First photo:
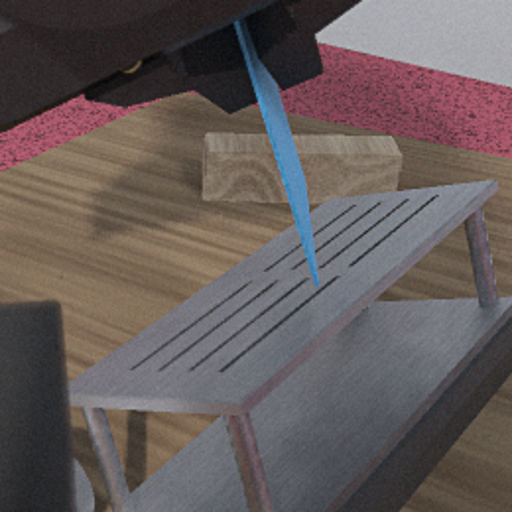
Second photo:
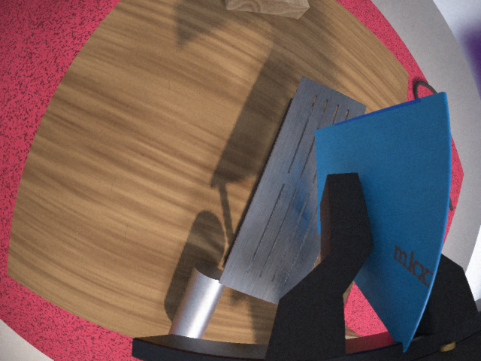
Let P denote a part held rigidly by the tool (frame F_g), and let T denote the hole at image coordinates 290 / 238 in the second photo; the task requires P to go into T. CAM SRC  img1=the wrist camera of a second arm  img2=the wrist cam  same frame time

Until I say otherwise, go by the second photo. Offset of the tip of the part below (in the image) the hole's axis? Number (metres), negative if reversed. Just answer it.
-0.0303

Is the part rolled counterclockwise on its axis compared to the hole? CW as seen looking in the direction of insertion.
yes

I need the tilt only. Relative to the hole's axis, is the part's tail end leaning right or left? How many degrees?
left, 1 deg

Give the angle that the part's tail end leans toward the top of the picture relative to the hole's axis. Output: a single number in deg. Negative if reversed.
-14
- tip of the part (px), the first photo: (310, 229)
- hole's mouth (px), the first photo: (252, 321)
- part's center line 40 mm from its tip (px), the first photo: (265, 81)
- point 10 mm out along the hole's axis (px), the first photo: (242, 280)
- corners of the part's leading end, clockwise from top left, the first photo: (302, 184), (305, 183), (319, 282), (315, 283)
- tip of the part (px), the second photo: (317, 182)
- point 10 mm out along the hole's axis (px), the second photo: (294, 241)
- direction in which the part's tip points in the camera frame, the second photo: [0.04, -0.14, 0.99]
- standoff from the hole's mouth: 0.0104 m
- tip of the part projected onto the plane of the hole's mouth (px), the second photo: (312, 184)
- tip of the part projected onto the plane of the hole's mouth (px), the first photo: (319, 269)
